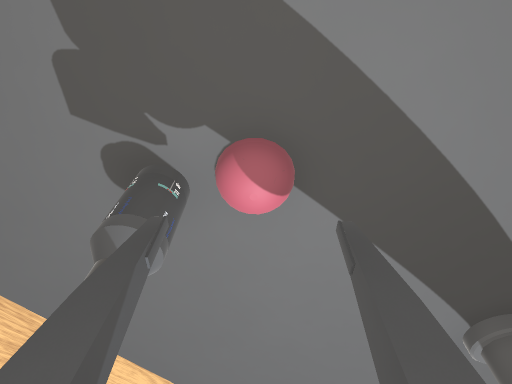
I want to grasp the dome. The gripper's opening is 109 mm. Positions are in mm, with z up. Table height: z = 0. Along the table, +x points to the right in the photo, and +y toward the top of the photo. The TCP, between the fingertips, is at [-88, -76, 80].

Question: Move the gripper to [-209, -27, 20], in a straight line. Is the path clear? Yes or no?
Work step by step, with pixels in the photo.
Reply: Path of the gripper's tip: [251, 223] to [88, 115]
Height above the table: 80 mm to 20 mm
Nothing is in the way.
Answer: Yes

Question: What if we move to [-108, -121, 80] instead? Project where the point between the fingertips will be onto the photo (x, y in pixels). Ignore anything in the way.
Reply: [224, 268]

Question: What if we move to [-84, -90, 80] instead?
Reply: [256, 238]

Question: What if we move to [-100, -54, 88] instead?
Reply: [230, 202]
